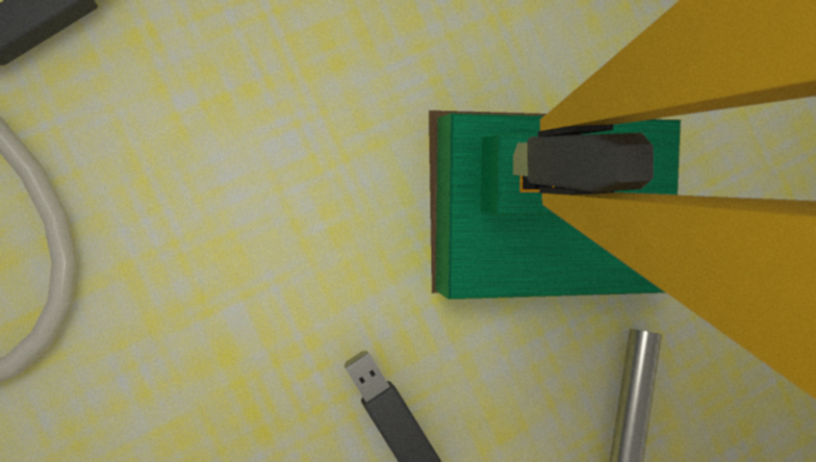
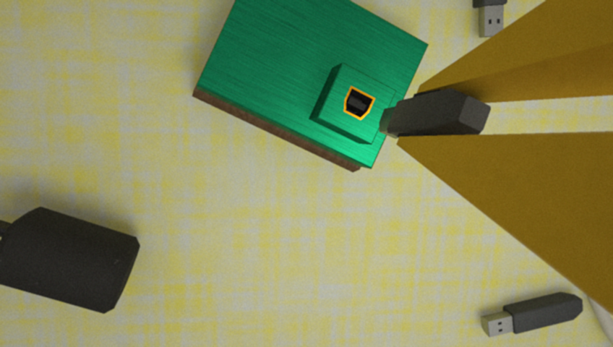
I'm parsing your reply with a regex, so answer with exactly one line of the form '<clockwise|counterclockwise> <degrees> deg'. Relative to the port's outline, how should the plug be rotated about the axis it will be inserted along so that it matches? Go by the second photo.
clockwise 3.3 deg

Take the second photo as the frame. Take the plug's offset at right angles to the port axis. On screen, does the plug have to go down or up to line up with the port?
Up

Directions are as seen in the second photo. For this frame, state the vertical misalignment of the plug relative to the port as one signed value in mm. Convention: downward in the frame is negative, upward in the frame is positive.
-8 mm

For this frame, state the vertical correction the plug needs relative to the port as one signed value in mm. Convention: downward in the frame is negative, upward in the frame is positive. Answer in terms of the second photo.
+8 mm

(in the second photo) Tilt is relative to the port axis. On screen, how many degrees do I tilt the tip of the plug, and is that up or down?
1.9°, up

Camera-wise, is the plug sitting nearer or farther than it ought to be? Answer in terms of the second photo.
farther

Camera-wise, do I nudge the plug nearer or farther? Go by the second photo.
nearer

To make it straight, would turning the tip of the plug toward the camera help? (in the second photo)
No

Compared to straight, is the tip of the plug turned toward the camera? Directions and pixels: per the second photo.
Yes
